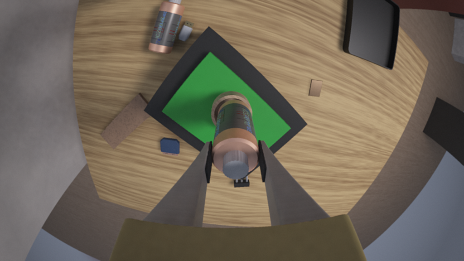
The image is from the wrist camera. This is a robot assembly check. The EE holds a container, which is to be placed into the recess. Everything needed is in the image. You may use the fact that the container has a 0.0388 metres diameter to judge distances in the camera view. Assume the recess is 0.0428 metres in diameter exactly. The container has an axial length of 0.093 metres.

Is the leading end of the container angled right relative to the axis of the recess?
yes
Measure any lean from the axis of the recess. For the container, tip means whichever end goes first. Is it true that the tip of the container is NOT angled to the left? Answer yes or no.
yes
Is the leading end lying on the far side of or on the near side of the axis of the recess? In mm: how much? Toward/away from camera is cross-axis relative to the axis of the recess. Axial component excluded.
near side, 2 mm
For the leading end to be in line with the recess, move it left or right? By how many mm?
left, 3 mm
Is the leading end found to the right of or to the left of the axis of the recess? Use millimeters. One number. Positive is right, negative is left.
3
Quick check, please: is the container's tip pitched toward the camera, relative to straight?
Yes
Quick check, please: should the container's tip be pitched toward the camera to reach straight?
No
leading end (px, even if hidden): [234, 114]
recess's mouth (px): [231, 114]
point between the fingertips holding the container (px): [235, 147]
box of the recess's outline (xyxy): [214, 98, 249, 130]
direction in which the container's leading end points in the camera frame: [0.00, -0.52, 0.86]
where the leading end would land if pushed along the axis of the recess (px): [234, 112]
